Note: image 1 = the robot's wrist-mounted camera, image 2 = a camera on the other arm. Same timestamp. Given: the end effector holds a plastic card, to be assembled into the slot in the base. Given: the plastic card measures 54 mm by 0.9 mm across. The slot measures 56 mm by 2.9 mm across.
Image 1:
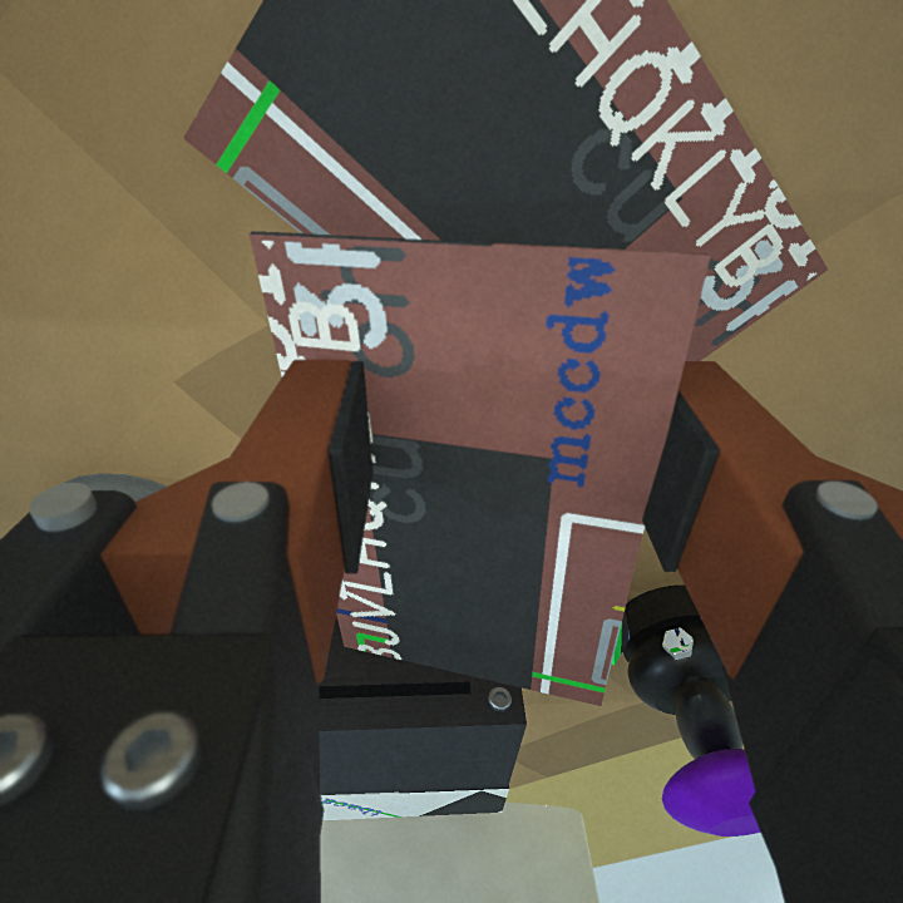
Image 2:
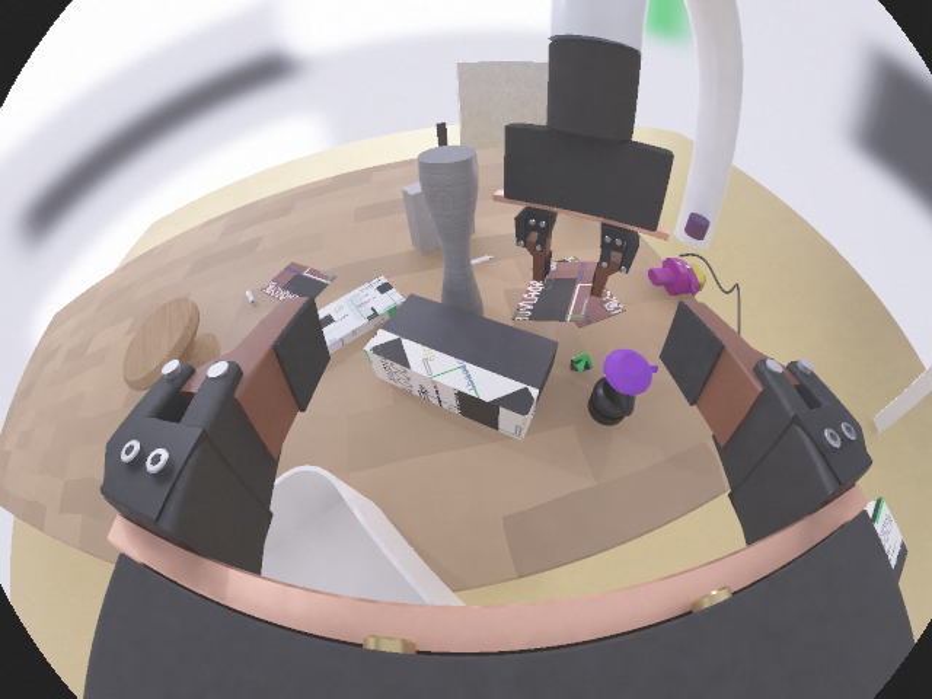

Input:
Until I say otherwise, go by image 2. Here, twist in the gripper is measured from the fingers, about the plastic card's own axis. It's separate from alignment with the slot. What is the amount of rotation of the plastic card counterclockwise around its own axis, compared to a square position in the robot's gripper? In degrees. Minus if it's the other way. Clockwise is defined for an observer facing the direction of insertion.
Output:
-16.4
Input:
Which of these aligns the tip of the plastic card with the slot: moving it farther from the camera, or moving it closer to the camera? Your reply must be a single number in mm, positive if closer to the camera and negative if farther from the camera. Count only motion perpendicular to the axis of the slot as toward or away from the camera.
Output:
-11.5
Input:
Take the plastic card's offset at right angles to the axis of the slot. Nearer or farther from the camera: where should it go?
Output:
farther
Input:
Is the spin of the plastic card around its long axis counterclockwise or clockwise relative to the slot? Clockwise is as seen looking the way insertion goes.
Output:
Clockwise
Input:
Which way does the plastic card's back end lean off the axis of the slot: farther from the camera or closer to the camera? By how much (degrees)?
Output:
6.1 degrees farther
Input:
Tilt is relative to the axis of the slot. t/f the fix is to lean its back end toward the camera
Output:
true
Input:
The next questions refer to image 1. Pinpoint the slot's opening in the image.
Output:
[349, 691]
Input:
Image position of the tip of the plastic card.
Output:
[466, 673]
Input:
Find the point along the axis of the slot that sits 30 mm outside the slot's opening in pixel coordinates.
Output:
[337, 619]
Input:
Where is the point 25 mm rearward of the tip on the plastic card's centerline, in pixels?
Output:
[464, 593]
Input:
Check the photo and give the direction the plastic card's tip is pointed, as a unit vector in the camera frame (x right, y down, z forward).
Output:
[0.03, 0.81, 0.59]
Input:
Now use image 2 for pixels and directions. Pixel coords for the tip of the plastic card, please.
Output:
[546, 320]
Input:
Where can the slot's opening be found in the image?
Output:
[503, 331]
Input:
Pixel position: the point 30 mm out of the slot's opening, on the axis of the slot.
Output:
[518, 304]
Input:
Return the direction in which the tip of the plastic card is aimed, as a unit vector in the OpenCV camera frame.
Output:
[-0.39, 0.67, -0.63]
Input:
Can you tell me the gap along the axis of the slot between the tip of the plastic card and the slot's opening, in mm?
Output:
17.7
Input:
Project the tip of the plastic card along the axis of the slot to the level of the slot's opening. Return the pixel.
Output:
[538, 338]
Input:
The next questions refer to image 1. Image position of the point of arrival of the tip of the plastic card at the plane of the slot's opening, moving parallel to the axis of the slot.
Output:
[461, 711]
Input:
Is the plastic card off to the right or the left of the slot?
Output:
It's off to the right.
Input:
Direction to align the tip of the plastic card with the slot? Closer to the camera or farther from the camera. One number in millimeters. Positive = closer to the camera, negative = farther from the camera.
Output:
-6.7
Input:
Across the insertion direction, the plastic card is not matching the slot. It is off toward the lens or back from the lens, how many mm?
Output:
Toward the lens, 6.7 mm.
